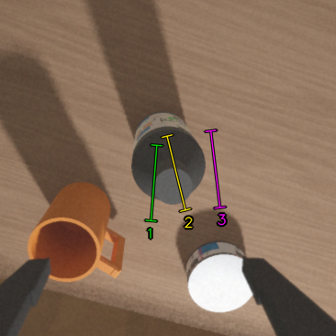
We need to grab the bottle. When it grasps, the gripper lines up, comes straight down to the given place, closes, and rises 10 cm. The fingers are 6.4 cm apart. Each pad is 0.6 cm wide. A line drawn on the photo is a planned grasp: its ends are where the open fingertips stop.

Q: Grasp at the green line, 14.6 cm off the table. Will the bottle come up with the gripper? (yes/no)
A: no
